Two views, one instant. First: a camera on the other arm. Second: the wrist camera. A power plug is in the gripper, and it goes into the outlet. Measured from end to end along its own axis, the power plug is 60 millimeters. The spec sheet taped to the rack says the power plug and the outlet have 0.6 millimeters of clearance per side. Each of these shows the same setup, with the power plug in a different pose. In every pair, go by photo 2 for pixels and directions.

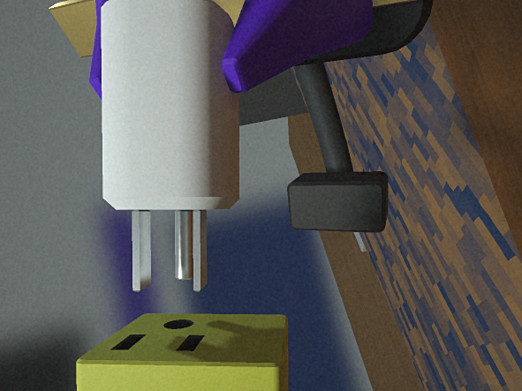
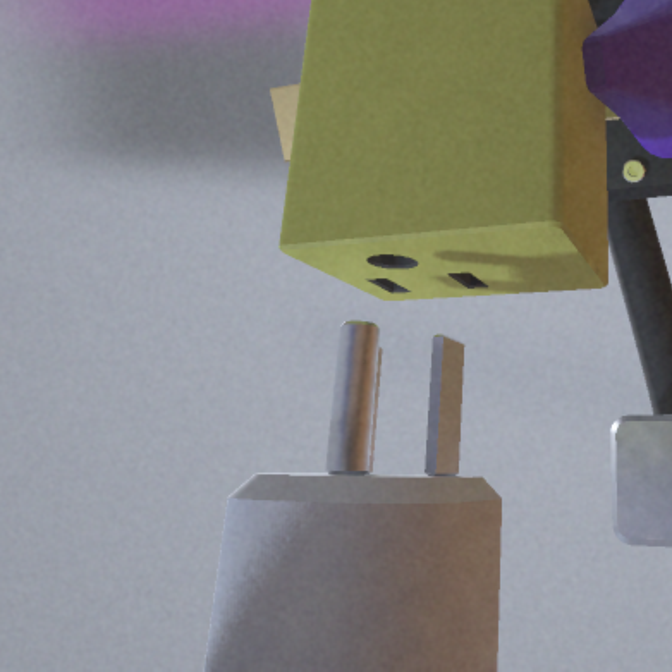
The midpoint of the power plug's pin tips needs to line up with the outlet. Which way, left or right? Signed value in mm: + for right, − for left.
+2.9
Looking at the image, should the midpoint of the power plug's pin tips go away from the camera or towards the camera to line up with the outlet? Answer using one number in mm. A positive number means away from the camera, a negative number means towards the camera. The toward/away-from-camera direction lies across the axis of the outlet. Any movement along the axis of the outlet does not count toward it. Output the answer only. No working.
+5.2
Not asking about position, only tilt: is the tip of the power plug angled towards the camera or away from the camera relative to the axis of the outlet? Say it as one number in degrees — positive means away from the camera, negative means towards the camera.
0

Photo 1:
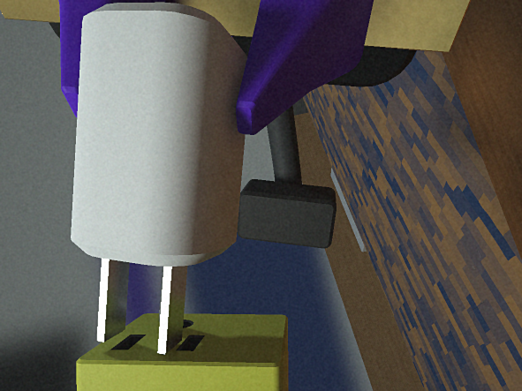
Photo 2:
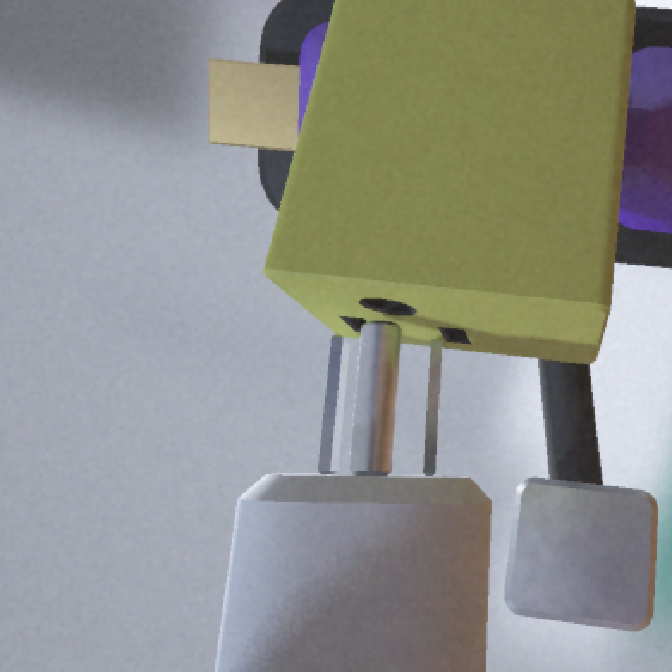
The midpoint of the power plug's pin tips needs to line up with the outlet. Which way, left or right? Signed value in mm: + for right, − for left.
+1.2
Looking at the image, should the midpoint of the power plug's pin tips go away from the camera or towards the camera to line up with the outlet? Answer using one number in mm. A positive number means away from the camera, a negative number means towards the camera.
-3.2
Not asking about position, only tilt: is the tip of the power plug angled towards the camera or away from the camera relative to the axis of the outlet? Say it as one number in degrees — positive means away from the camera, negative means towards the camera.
-1

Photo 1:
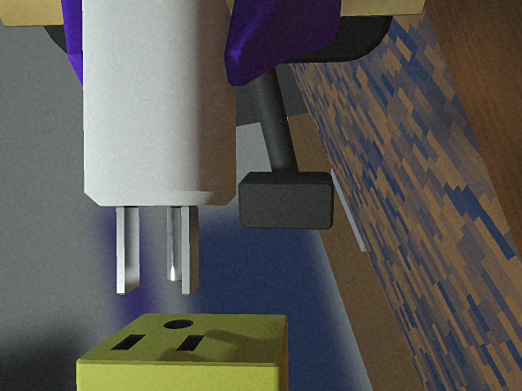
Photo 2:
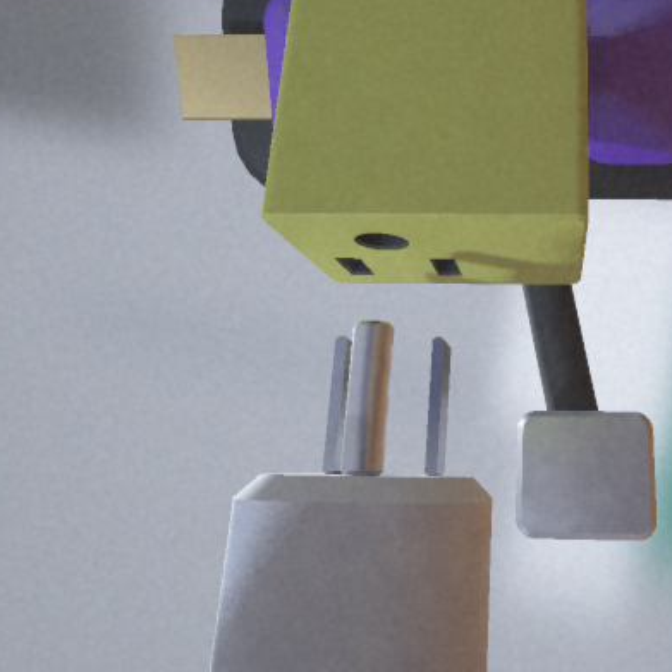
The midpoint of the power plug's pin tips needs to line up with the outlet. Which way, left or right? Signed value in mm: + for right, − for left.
0.0
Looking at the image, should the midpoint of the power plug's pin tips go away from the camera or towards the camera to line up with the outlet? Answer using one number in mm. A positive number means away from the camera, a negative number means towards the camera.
0.0
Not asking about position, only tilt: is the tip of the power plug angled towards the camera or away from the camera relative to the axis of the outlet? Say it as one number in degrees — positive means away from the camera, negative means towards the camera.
0

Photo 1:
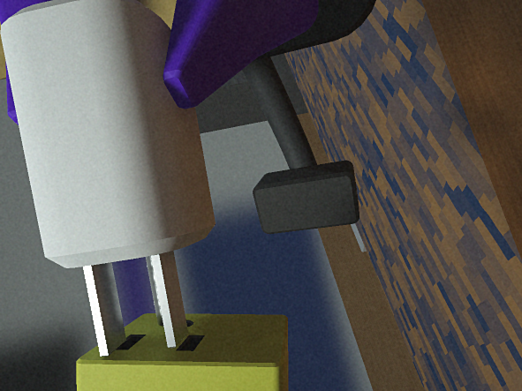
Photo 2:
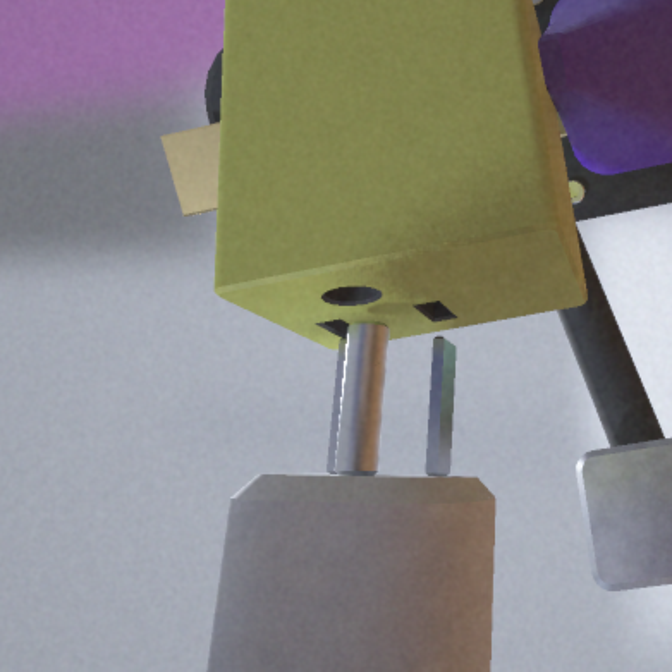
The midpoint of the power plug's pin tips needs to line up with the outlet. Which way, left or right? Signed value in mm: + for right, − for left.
-1.5
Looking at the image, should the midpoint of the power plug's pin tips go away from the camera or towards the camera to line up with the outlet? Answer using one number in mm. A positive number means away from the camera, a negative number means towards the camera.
-4.9
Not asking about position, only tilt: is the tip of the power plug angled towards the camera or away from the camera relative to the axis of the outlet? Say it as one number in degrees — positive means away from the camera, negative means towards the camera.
-6
